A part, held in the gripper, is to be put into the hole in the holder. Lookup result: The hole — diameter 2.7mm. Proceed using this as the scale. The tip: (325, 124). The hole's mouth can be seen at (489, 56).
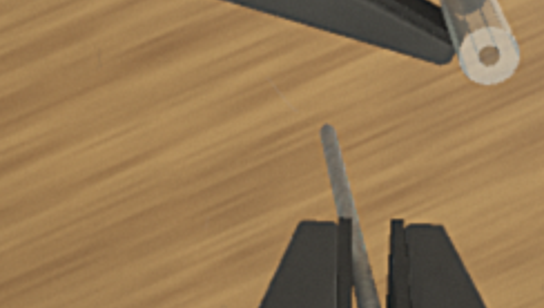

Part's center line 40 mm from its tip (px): (365, 291)
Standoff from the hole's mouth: 1.4 mm
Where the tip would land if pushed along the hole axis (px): (325, 118)
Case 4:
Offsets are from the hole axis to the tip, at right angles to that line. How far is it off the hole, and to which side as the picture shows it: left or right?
21.0 mm to the left
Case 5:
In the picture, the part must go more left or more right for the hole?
More right
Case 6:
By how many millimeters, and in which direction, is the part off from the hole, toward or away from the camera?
3.6 mm away from the camera
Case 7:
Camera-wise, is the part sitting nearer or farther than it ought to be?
farther
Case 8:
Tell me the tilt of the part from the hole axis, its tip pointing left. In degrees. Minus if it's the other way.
5.3
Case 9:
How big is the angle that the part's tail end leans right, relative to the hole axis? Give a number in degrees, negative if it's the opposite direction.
5.3
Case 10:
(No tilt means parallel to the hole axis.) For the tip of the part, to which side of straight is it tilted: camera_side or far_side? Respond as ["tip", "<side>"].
["tip", "far_side"]
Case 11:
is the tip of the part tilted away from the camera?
yes
